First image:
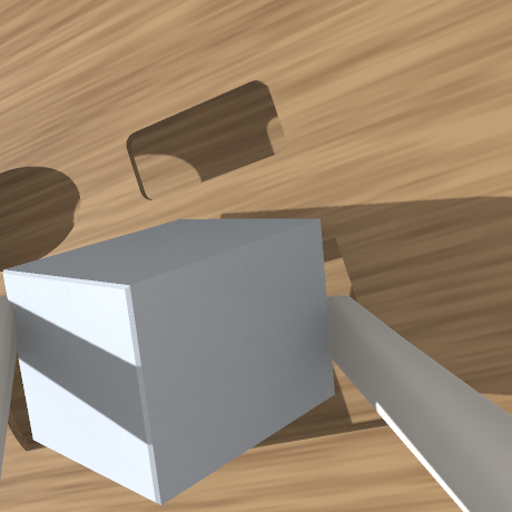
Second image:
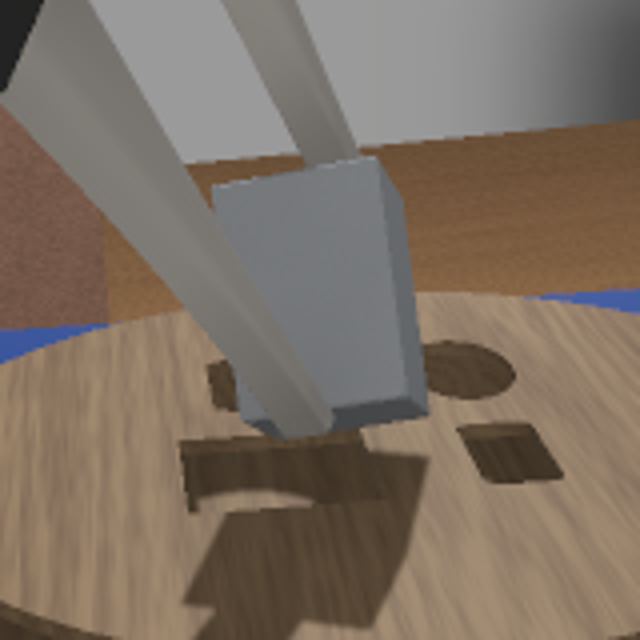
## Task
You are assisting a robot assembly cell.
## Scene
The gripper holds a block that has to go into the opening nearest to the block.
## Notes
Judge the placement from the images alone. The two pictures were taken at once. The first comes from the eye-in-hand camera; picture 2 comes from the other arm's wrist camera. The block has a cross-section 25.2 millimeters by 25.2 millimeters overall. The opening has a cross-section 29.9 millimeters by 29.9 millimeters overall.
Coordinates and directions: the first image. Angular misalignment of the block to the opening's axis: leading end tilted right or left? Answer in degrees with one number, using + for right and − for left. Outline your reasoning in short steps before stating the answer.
Leading end at (252, 298)
30 mm back along its center line: (106, 361)
If it were straight, that would be at (206, 328)
The difference has a component of 109.9 px left
At about 8.1 px/mm, that's 109.9 / 8.1 = 13.6 mm
Its tail end leans asin(13.6 / 30) = 27° that way, so its leading end points right
Final answer: +27

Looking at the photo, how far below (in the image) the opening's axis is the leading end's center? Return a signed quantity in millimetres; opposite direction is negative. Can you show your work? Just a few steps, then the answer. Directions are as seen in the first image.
Leading end at (252, 298), opening at (270, 352)
Gap along the axis ≈ 7.9 mm
Pushed straight in, it lands at (261, 293)
Its miss has a component of 57.6 px up in the image
Scale that way ≈ 6.01 px/mm
Offset = 57.6 / 6.01 = 9.6 mm
Final answer: -9.6

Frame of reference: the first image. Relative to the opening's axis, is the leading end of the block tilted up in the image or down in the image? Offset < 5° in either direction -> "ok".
Up

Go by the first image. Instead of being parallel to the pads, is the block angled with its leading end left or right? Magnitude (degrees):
53° right

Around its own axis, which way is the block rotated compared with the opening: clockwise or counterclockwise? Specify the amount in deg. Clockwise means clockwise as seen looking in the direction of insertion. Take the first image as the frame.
16° clockwise

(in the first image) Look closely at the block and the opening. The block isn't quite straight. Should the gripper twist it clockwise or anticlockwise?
anticlockwise

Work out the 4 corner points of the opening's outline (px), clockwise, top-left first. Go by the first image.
(159, 290), (335, 237), (399, 423), (211, 455)

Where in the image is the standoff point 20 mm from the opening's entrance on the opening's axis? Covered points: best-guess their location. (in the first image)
(248, 378)

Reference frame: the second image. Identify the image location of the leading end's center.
(339, 420)

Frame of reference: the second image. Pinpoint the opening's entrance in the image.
(278, 468)

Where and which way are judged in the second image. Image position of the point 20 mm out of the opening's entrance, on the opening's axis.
(272, 345)

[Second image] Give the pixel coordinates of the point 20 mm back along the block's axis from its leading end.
(322, 291)

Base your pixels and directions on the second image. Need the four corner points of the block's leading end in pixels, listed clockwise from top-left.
(243, 422), (405, 397), (427, 417), (280, 440)

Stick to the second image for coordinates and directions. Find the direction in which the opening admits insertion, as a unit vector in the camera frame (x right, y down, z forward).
[0.03, 0.88, 0.47]

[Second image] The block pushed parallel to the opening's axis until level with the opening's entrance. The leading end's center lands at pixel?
(340, 467)

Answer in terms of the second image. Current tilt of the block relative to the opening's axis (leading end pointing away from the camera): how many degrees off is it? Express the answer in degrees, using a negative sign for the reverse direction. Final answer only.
-29

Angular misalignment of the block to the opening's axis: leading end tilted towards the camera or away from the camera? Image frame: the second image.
Towards
